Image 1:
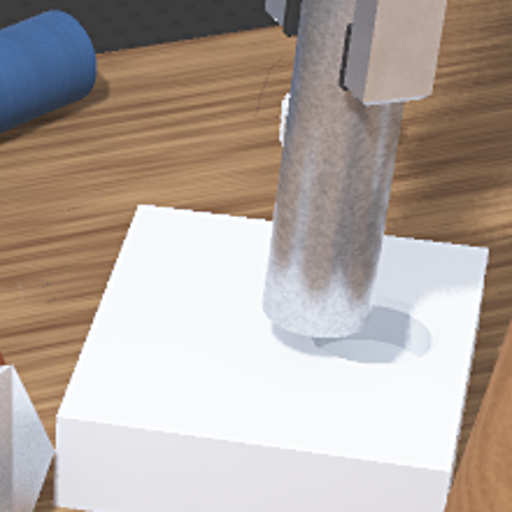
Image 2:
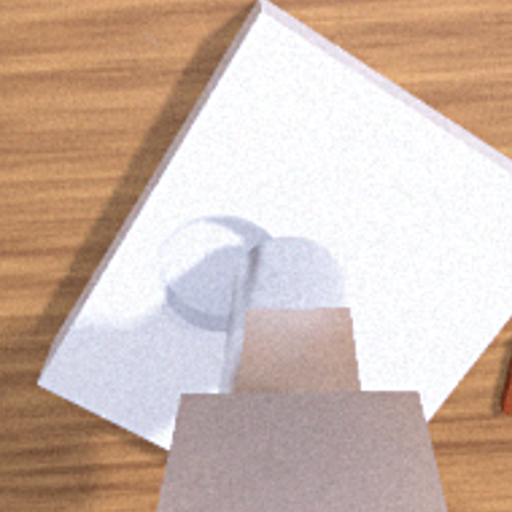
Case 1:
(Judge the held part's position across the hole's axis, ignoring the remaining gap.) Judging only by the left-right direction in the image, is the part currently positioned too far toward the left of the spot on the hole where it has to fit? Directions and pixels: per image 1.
Yes
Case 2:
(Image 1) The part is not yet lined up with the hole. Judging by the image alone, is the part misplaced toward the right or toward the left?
Toward the left
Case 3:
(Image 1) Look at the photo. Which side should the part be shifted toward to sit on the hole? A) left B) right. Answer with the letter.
B
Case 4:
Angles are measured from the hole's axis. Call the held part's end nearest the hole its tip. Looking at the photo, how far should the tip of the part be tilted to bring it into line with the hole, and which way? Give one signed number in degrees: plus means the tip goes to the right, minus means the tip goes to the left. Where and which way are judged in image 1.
2°
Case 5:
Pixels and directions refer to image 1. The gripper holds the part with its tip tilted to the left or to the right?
The tip is tilted to the left.
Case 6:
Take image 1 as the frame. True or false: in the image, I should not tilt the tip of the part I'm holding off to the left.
True
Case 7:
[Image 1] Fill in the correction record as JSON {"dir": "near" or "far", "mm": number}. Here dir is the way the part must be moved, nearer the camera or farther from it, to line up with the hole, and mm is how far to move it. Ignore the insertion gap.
{"dir": "far", "mm": 8.3}
